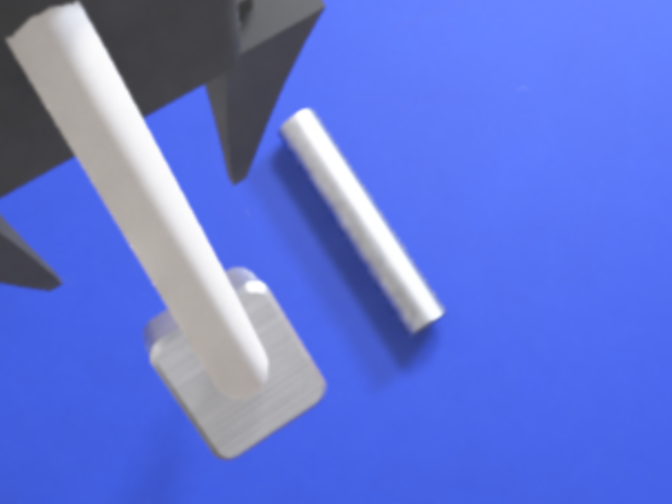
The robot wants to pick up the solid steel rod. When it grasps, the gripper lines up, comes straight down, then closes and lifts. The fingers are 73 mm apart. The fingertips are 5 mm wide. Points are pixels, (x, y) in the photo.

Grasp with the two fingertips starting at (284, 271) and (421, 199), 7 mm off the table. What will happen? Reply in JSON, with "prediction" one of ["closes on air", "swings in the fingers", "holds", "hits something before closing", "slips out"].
{"prediction": "holds"}
